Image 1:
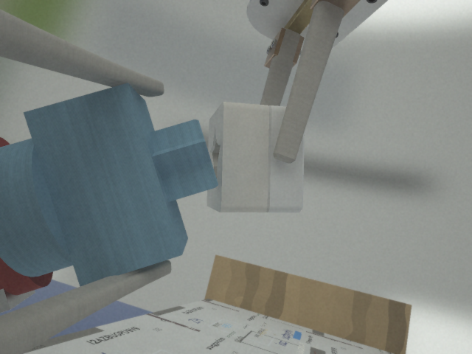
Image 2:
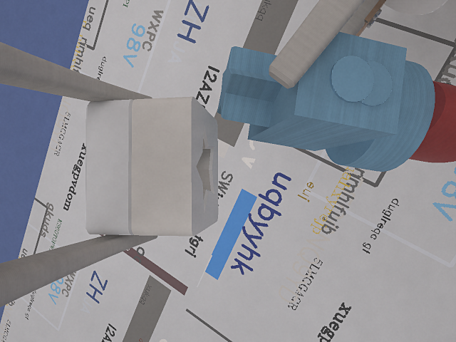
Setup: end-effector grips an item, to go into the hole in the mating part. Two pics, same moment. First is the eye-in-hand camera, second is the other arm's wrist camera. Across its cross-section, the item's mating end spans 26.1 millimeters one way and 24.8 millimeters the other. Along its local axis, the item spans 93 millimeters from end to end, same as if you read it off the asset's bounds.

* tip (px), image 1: x=209, y=155
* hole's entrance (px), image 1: x=214, y=160
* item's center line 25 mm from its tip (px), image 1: x=140, y=176
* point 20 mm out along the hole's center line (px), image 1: x=168, y=158
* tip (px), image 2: x=224, y=85
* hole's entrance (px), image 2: x=207, y=168
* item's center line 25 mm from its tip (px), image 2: x=289, y=98
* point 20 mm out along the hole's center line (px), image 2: x=263, y=167
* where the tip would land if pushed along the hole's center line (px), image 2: x=207, y=86
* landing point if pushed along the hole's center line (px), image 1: x=226, y=156
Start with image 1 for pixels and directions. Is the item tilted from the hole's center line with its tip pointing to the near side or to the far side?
near side
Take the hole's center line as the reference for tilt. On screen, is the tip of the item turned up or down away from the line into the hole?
up
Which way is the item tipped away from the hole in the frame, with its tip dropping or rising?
rising
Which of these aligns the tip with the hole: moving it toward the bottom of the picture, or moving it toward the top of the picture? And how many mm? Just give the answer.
1.6 mm down
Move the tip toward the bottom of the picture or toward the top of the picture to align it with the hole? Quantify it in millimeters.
1.6 mm down
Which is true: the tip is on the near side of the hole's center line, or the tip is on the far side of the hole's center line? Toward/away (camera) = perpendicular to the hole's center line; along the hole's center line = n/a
near side
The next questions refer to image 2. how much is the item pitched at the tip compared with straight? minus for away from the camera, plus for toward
+17°
